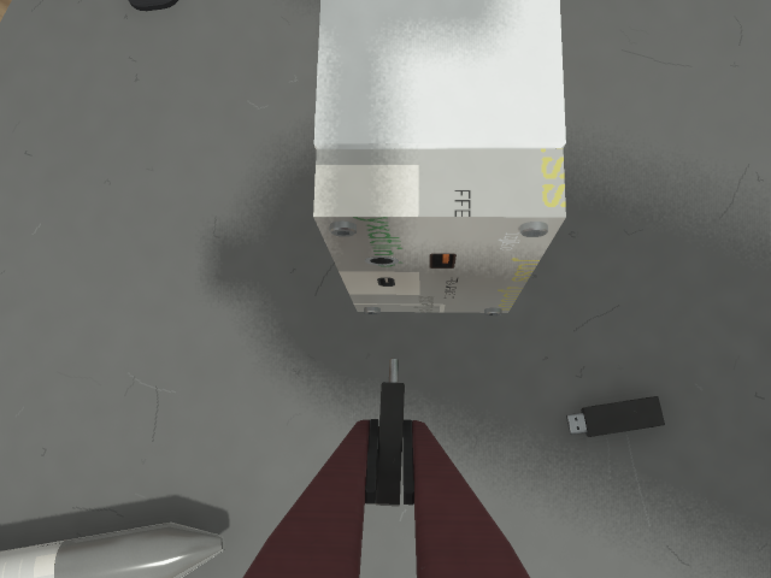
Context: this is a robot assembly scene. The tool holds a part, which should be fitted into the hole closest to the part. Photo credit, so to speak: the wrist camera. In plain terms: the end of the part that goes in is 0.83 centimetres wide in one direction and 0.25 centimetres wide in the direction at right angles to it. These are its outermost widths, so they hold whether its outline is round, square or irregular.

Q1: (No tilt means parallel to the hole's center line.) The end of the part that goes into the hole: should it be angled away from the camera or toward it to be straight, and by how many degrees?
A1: Toward the camera, 6°
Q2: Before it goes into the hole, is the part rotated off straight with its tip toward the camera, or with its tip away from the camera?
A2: It's rotated with its tip away from the camera.
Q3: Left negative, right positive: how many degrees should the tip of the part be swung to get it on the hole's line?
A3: -2°
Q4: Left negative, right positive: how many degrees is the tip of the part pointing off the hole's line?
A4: 2°
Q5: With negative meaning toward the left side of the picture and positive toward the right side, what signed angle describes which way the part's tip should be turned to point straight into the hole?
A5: -2°
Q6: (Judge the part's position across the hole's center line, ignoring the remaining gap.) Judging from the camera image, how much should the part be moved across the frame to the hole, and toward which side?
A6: 3 mm toward the left
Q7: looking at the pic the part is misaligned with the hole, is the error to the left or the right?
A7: to the right
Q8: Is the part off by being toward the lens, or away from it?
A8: Away from the lens, 3 mm.
